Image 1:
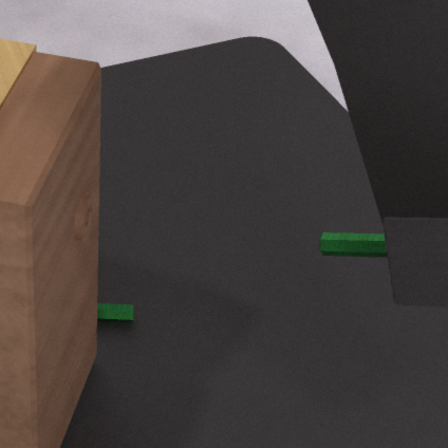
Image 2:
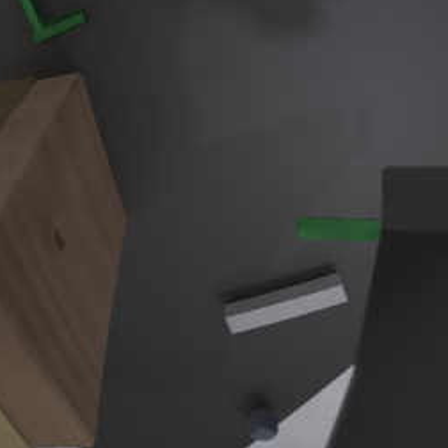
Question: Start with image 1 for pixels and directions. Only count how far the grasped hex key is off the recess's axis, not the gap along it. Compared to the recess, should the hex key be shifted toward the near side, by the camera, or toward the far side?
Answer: Toward the far side, 6.0 mm.

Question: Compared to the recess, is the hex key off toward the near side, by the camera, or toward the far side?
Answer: Toward the near side, 6.0 mm.

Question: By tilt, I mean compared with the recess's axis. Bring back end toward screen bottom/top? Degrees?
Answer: Toward screen bottom, 9°

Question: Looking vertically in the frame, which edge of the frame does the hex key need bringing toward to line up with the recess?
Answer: The bottom edge

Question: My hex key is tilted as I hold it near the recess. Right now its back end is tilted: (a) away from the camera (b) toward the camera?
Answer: b

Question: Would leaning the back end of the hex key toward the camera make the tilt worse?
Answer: Yes

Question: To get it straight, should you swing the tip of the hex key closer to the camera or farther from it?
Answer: closer
